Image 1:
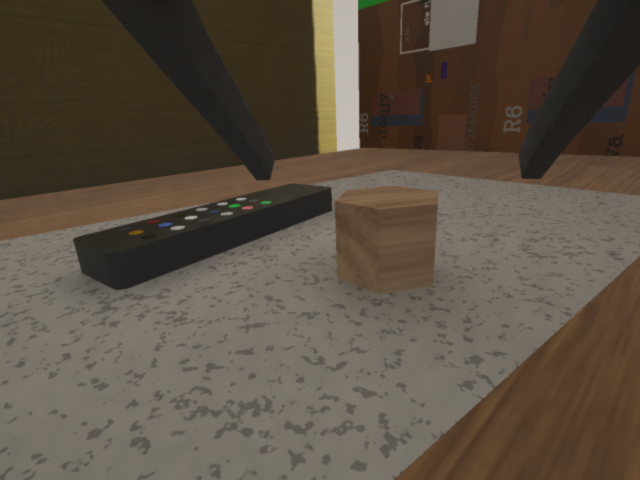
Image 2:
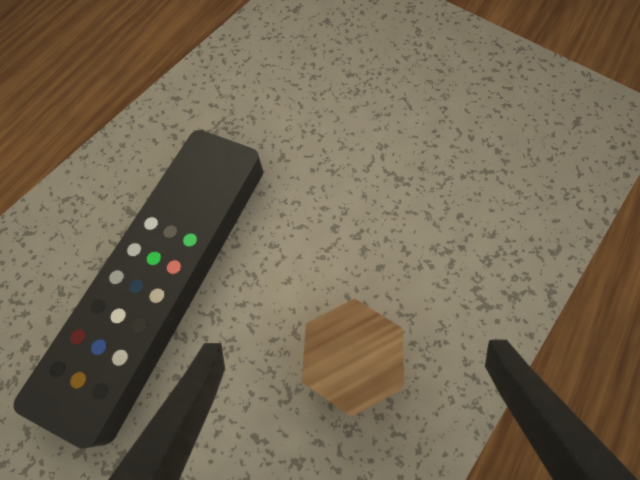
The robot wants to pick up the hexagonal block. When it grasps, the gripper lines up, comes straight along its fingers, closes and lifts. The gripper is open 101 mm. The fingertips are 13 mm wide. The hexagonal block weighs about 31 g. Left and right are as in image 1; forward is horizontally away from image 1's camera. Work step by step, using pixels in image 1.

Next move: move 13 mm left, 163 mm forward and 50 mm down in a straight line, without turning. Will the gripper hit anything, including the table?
Path of the gripper's tip: [387, 166] to [339, 200]
Height above the table: 48 mm to -2 mm
After 90 mm, a finger hits the remote at [271, 197].
Answer: Yes
